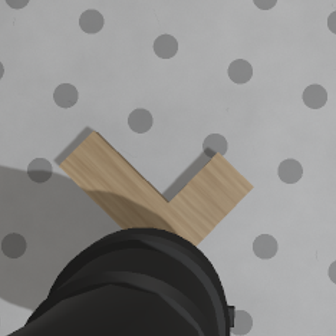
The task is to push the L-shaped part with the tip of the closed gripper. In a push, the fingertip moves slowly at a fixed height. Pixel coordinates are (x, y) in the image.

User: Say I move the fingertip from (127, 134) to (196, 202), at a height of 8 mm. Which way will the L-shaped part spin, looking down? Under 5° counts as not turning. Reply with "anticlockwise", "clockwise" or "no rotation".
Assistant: clockwise
